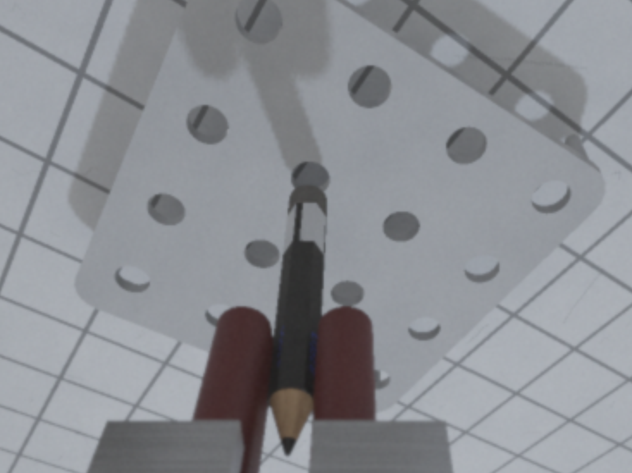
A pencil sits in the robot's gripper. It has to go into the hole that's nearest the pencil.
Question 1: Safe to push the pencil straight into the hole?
Yes. It's lined up and straight, so slide it straight in.
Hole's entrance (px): [310, 179]
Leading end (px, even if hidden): [308, 199]
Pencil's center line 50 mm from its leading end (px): [298, 321]
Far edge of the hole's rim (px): [309, 195]
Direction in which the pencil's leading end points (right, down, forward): [0.00, -0.73, 0.68]
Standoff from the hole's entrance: 11 mm
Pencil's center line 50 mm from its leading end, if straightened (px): [298, 321]
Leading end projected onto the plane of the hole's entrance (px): [310, 178]
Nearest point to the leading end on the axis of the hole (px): [308, 200]
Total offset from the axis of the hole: 0 mm
